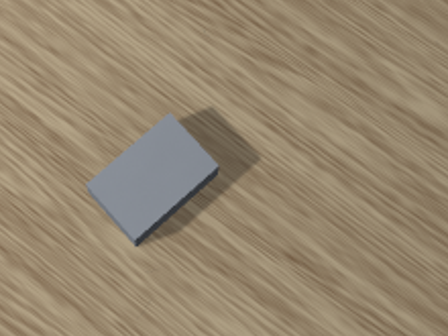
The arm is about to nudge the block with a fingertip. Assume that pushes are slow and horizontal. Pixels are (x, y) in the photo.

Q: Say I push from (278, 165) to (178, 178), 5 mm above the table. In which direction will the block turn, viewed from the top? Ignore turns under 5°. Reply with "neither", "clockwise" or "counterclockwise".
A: neither
